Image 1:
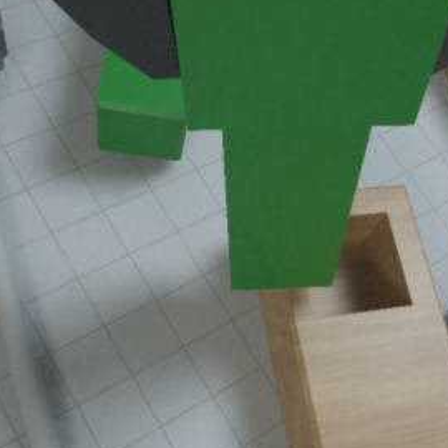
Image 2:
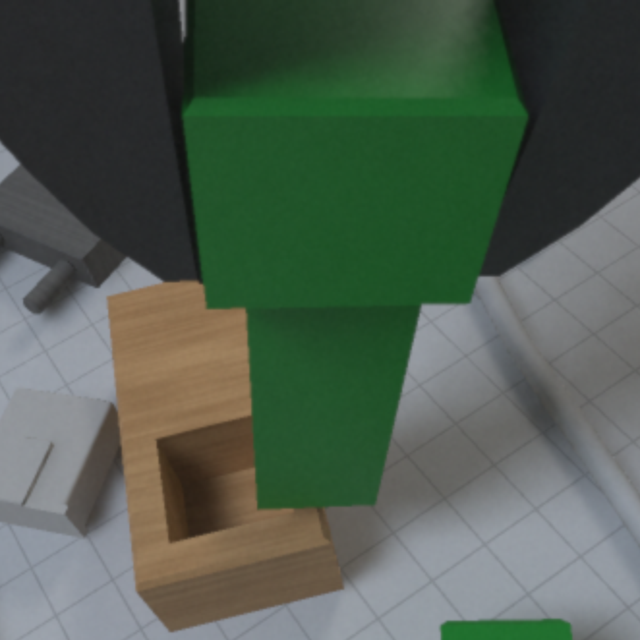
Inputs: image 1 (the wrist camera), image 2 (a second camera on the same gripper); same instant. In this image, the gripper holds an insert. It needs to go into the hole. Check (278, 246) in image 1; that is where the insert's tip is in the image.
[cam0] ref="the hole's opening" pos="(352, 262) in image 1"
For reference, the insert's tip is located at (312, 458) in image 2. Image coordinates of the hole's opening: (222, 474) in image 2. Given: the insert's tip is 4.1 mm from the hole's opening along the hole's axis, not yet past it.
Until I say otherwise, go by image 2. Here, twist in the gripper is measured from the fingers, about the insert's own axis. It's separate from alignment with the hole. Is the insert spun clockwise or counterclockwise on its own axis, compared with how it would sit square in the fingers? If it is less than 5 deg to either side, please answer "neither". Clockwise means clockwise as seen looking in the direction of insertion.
neither
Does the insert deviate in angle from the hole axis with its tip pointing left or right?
Left
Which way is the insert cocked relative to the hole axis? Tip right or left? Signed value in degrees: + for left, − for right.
8
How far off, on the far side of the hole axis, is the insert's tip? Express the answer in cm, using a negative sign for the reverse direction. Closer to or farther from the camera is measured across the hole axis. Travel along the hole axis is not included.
-0.6
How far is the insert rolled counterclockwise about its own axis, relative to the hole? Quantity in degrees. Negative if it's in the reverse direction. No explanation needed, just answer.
-8
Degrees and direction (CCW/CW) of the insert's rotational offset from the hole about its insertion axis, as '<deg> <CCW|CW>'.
8 CW
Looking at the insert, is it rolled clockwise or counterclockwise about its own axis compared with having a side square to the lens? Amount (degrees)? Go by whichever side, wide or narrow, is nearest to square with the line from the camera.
Counterclockwise, 7 deg
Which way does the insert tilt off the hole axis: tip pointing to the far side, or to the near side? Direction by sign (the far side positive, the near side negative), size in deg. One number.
6
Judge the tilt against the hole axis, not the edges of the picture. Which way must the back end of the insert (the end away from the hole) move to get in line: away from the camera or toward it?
Away from the camera
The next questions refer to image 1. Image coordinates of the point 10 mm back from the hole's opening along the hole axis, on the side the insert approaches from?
(366, 244)
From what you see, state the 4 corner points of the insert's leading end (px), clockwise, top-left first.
(234, 210), (317, 207), (325, 283), (236, 287)
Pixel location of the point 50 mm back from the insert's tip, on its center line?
(290, 95)
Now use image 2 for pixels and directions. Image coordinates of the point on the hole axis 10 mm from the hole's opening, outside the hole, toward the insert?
(209, 446)
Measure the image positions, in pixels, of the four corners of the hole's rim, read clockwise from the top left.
(155, 438), (271, 410), (294, 512), (169, 543)
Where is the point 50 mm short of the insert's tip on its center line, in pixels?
(326, 273)
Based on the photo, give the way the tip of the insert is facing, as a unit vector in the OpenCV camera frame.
[-0.06, 0.47, 0.88]
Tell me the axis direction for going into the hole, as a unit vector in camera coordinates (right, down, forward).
[0.11, 0.50, 0.86]
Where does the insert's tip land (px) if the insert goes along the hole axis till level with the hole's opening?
(316, 470)
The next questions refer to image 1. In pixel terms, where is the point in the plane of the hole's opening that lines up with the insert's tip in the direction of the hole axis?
(274, 253)
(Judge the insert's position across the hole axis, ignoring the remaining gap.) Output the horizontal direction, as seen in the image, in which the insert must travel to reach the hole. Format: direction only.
right
